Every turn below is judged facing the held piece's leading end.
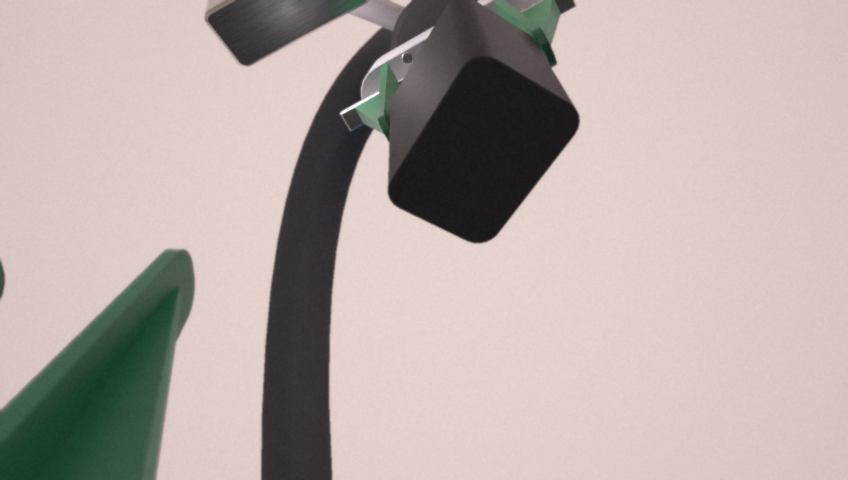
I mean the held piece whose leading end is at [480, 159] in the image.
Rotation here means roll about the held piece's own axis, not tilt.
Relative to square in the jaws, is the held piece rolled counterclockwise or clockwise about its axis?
counterclockwise

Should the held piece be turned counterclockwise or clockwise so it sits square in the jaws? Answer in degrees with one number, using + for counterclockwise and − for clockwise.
-31
